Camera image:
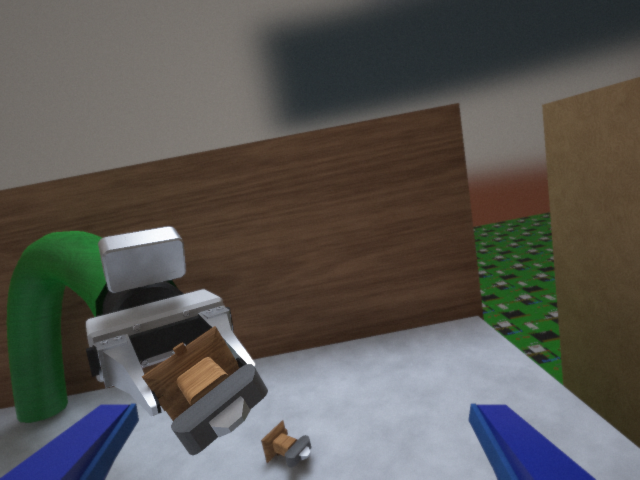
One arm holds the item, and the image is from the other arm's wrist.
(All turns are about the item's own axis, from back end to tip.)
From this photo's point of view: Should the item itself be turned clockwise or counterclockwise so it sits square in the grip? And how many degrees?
clockwise, 19 degrees
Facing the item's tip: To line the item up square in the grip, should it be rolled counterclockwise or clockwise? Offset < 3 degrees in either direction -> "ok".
clockwise
